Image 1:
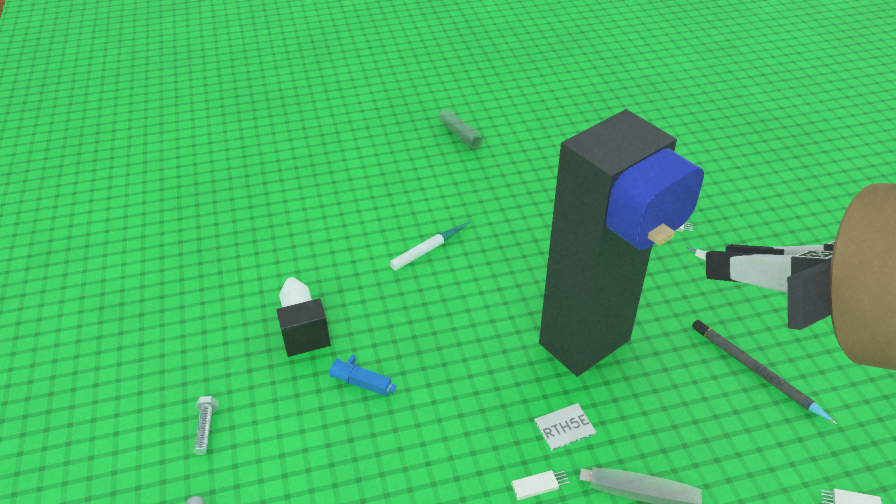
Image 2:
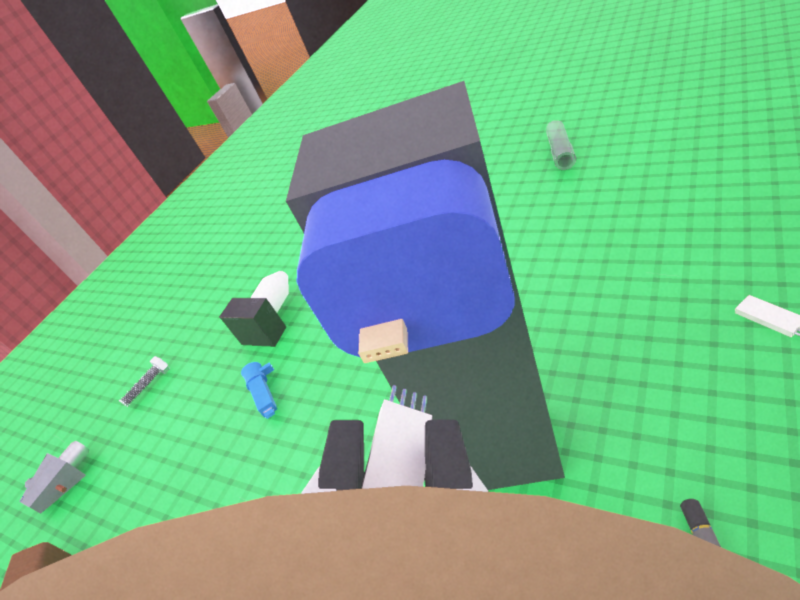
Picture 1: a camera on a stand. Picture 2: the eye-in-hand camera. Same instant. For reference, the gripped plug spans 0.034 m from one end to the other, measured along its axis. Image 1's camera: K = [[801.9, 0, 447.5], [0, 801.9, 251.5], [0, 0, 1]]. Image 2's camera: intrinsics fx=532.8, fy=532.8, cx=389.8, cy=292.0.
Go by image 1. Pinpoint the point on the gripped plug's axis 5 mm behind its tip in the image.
(698, 252)
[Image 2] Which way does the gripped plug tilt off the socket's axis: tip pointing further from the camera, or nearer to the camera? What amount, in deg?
15° further
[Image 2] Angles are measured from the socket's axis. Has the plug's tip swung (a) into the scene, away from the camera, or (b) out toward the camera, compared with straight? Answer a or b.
a
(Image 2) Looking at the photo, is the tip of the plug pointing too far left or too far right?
It's pointing too far right.
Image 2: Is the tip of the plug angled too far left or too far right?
Too far right
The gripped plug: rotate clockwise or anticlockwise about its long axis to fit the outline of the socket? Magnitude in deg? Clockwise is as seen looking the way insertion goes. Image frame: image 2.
35° anticlockwise
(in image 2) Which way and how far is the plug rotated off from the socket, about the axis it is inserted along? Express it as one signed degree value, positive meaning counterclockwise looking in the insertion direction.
-35°
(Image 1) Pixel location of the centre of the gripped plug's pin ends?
(691, 249)
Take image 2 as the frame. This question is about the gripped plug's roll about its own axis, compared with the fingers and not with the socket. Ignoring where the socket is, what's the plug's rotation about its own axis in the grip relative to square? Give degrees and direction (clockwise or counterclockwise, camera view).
17° clockwise
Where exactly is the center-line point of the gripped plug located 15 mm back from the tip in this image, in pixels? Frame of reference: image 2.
(401, 436)
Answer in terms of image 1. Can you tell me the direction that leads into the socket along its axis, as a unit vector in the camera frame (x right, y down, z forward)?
[-0.62, -0.54, 0.57]
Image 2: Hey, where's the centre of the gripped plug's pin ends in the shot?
(409, 392)
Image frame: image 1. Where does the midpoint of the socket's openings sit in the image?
(667, 238)
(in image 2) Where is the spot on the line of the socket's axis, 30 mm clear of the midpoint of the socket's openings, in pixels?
(381, 460)
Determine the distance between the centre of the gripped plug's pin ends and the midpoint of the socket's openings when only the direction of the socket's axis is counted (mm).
11.9
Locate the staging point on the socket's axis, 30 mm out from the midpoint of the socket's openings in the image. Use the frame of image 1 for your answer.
(711, 269)
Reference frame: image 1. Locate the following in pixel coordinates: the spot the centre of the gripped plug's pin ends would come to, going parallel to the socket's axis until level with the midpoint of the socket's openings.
(673, 237)
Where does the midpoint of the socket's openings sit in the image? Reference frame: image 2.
(383, 353)
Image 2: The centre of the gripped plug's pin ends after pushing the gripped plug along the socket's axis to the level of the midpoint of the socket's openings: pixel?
(408, 353)
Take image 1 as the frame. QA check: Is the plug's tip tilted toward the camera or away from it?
The tip is tilted 15° away from the camera.
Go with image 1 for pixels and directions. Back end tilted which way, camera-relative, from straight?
Toward the camera.
